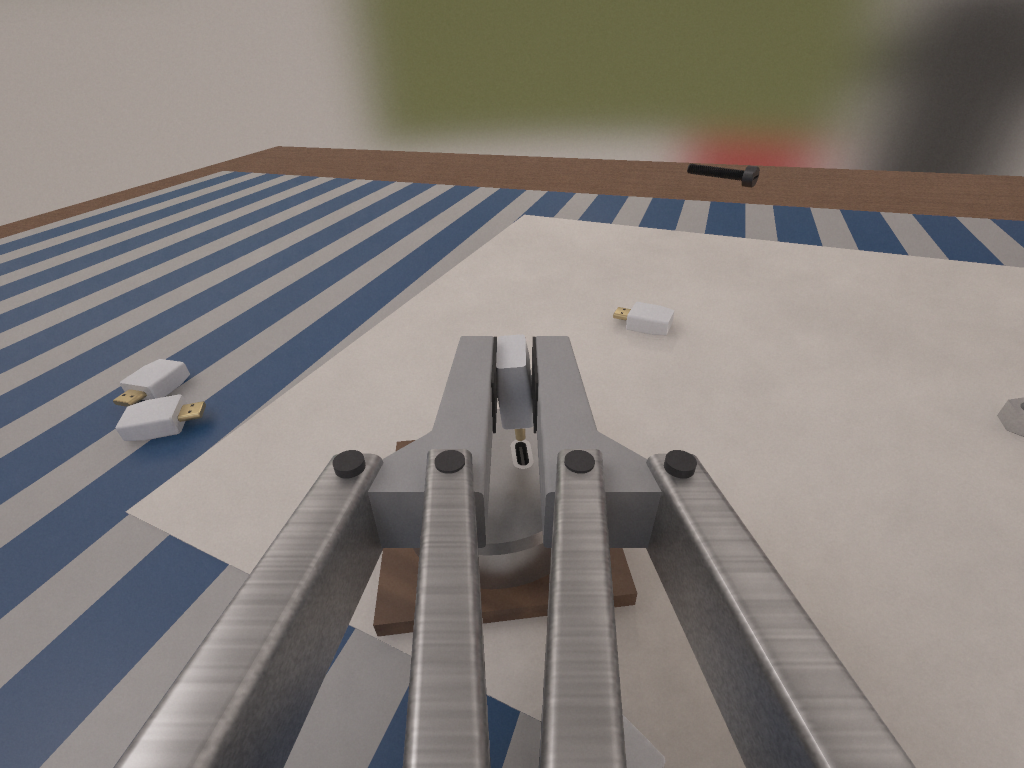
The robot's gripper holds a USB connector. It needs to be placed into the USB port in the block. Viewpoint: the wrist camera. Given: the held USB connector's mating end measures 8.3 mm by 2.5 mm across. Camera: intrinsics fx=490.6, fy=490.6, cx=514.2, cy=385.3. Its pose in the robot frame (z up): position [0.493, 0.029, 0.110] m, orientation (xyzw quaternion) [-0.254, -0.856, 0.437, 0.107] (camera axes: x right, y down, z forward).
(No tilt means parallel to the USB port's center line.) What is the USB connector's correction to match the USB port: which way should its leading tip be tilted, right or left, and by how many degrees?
Left, 3 degrees

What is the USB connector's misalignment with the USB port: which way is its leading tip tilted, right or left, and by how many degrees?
Right, 3 degrees

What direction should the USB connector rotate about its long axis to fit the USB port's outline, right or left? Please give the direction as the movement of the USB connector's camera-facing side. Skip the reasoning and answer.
Right

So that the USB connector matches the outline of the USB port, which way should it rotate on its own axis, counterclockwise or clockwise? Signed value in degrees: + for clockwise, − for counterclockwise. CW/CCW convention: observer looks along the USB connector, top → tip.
-6

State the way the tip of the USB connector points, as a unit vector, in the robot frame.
[-0.06, 0.00, -1.00]

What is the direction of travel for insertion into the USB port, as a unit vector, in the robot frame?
[0.00, 0.00, -1.00]

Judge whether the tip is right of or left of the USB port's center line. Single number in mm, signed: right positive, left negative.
0

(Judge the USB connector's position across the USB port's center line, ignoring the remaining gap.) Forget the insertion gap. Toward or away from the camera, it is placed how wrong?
Too far away from the camera

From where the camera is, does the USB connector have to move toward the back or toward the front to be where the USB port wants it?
front
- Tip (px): (520, 430)
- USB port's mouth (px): (521, 453)
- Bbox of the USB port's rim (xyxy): [514, 441, 529, 465]
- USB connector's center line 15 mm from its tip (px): (515, 383)
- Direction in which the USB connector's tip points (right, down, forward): [0.09, 0.78, 0.62]

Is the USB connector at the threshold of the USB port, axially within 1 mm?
No
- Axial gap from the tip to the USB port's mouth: 8 mm
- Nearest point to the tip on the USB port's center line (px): (520, 431)
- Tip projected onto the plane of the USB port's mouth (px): (521, 451)
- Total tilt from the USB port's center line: 4°
